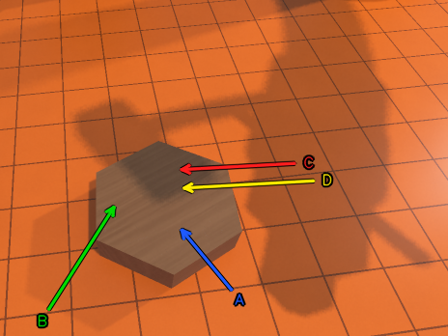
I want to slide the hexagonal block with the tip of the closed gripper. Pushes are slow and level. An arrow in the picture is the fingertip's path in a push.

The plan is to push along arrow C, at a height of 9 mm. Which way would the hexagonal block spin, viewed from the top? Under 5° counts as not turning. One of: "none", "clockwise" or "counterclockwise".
counterclockwise
